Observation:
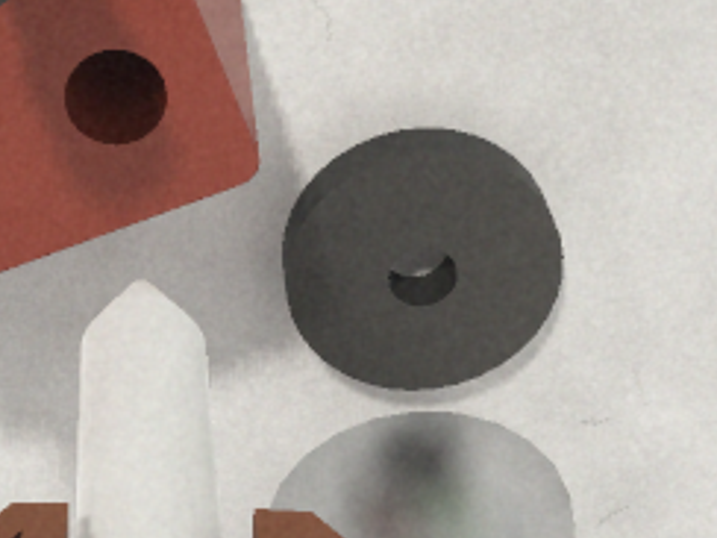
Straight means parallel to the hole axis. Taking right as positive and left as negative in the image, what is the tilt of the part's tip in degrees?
-1.6°

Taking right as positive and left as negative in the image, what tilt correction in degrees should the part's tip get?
1.6°

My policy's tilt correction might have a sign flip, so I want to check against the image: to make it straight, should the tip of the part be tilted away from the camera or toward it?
The tip should be tilted away from the camera.

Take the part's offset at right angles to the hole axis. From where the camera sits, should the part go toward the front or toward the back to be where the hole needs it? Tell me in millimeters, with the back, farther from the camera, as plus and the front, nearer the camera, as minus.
-2.9 mm

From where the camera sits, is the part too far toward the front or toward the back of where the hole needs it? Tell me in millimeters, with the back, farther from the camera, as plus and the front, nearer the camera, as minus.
+2.9 mm

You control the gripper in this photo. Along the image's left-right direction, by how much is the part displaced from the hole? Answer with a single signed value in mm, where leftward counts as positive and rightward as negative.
-3.4 mm

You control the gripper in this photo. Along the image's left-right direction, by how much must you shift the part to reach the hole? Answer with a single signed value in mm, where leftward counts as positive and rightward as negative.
+3.4 mm
